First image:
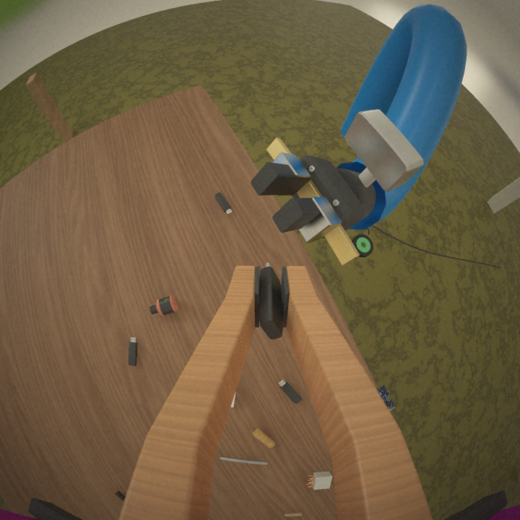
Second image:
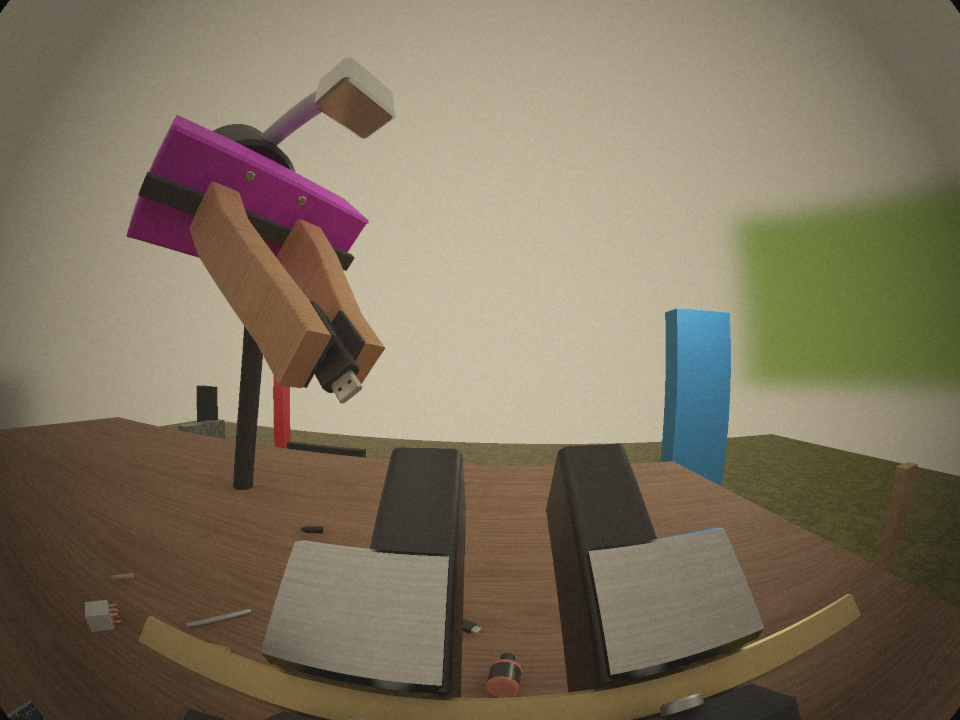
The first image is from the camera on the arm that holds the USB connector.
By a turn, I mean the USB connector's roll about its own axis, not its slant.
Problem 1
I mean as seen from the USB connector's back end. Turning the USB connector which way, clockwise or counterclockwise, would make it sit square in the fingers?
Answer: clockwise
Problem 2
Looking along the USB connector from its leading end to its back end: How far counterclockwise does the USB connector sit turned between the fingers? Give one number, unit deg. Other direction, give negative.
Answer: -26.9
